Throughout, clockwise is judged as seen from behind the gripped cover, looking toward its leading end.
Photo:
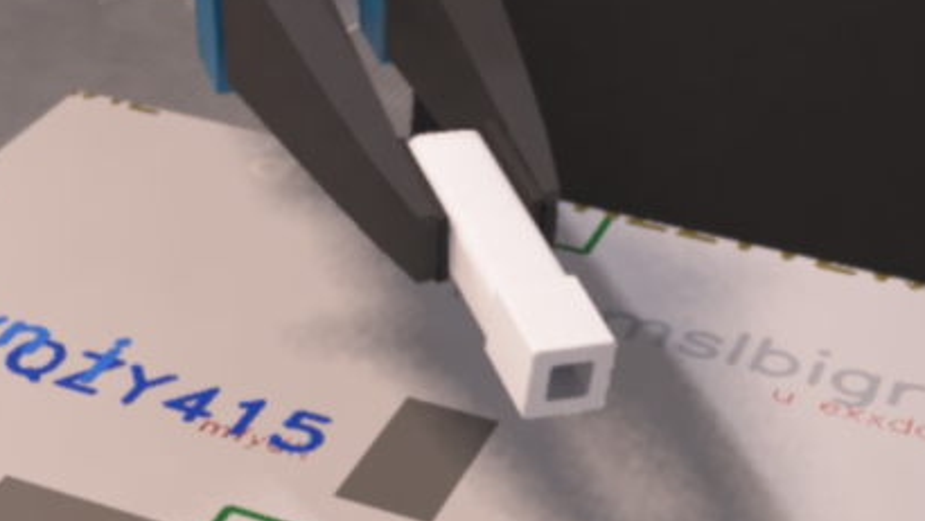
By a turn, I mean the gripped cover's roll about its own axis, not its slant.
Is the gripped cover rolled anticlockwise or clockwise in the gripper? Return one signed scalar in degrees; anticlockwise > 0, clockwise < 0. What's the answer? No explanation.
6

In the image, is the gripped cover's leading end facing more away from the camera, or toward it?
Toward
